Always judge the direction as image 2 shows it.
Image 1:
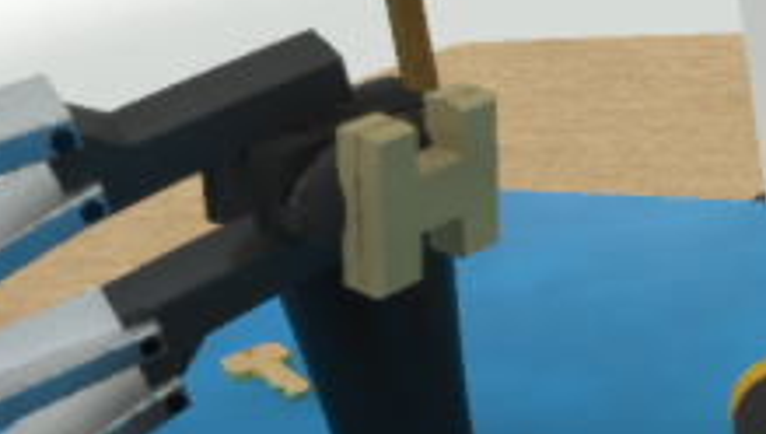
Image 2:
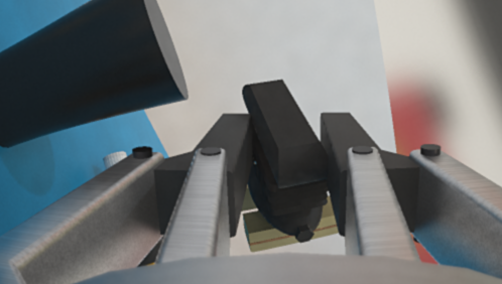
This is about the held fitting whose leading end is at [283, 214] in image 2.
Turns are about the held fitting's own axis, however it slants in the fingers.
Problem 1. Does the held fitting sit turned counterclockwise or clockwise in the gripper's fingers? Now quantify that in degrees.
counterclockwise, 16°
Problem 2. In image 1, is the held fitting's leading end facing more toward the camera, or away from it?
toward
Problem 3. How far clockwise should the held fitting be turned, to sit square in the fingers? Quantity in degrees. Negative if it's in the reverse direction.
16
